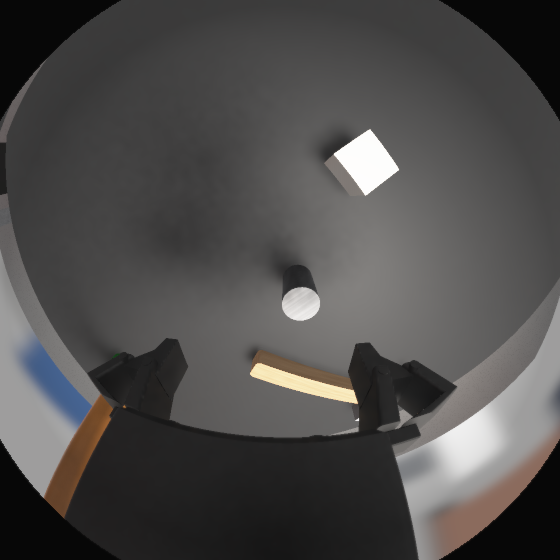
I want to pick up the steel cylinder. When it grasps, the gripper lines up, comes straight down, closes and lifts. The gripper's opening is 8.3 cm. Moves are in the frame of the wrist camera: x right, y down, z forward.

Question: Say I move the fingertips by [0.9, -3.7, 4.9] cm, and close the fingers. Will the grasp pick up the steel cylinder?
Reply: Yes

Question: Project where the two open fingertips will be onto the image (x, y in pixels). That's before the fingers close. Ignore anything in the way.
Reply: [222, 281] and [341, 281]

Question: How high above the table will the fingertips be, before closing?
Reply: 2.0 cm

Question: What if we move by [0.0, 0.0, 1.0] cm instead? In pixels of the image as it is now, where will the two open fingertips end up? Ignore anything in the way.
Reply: [190, 348] and [344, 352]

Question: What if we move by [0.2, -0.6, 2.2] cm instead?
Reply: [201, 332] and [343, 334]
